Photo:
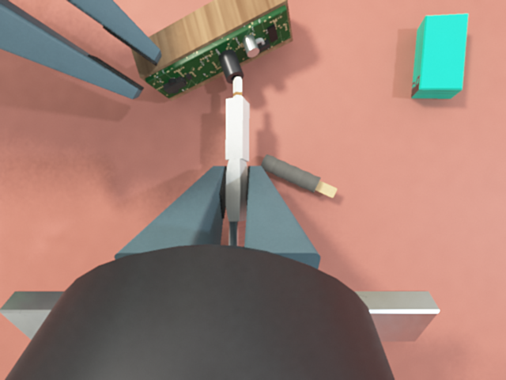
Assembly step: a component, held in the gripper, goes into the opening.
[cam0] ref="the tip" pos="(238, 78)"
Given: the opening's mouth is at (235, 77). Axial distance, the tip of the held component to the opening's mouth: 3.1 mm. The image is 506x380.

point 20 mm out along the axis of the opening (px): (248, 113)
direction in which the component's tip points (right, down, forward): [0.00, -1.00, 0.07]
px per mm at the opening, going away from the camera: 1.1
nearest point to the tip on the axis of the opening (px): (237, 83)
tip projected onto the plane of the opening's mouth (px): (236, 72)

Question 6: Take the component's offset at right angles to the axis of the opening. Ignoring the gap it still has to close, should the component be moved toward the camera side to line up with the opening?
No

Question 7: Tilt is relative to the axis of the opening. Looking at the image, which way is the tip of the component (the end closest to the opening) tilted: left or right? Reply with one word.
right

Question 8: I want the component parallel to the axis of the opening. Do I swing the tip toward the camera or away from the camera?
away

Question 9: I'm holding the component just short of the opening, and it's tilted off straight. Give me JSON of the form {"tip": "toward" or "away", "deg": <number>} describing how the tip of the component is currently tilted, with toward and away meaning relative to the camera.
{"tip": "toward", "deg": 1.9}

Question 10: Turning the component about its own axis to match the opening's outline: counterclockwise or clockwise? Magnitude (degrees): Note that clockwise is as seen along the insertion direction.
Hard to tell from this view: probably between 27.0 deg clockwise and 20.0 deg counterclockwise. A closer look or another angle would help.
